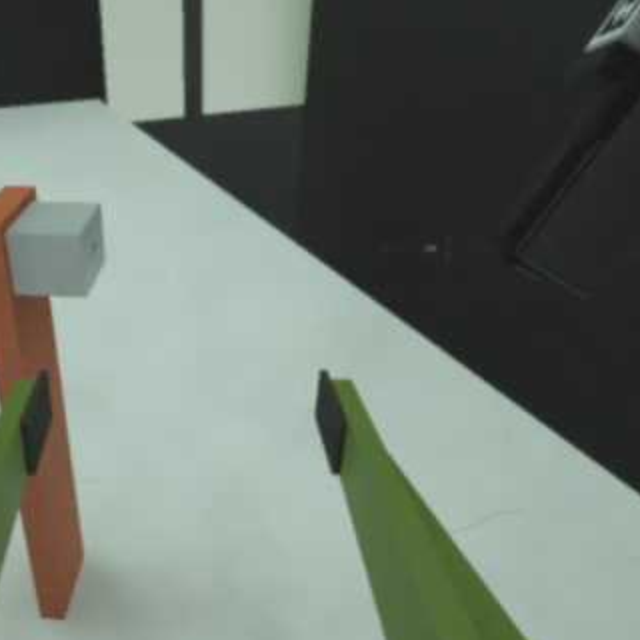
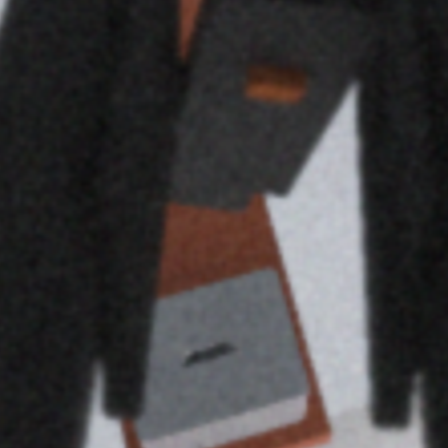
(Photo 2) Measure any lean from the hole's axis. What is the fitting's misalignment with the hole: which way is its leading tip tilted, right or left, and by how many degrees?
Left, 9 degrees

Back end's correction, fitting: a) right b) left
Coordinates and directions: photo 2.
b

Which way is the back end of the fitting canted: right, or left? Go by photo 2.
It's canted right.

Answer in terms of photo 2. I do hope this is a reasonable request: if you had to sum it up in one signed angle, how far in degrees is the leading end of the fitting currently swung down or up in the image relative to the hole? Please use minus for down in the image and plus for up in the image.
+2°

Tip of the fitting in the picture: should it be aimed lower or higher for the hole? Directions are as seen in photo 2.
lower

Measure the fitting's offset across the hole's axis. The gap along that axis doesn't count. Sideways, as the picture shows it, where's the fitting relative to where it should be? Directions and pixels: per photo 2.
Too far right

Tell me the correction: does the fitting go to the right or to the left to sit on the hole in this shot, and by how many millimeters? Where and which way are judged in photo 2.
To the left, 2 millimeters

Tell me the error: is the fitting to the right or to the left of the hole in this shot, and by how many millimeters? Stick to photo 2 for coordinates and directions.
To the right, 2 millimeters

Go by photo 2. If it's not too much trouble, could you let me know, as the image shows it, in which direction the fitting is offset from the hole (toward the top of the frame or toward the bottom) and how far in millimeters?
Toward the bottom of the frame, 2 mm

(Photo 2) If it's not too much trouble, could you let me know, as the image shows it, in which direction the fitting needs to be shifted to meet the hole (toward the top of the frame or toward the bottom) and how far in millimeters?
Toward the top of the frame, 2 mm

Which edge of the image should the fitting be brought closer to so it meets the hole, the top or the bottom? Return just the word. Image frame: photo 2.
top

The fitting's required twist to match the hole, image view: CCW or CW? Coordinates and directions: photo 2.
CCW

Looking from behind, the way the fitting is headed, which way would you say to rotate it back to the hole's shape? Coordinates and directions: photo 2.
Counterclockwise.
